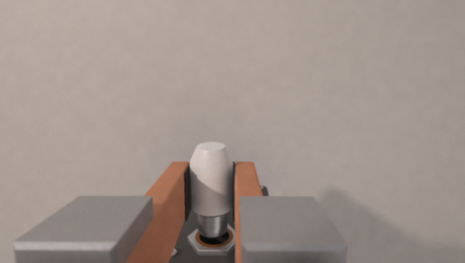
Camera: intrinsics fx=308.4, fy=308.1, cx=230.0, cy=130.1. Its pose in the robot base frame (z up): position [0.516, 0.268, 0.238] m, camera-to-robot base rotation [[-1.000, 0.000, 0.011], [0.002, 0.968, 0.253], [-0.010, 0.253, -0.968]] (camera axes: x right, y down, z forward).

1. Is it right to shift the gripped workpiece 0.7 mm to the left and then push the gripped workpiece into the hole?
Not yet. That move goes the wrong way. Shift the gripped workpiece 0.7 mm to the right. Then guide it straight in.

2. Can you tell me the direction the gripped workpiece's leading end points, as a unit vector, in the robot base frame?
[0.00, 1.00, 0.00]

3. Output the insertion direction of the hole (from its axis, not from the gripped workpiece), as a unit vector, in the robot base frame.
[0.00, 1.00, 0.00]

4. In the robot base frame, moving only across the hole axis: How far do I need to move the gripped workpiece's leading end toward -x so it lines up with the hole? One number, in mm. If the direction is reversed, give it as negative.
0.7
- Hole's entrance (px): (214, 235)
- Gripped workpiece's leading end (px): (212, 232)
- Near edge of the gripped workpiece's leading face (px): (212, 238)
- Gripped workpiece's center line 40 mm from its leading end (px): (211, 152)
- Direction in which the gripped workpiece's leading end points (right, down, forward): [0.00, 0.97, 0.25]
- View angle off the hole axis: 57°
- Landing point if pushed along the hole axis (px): (212, 236)
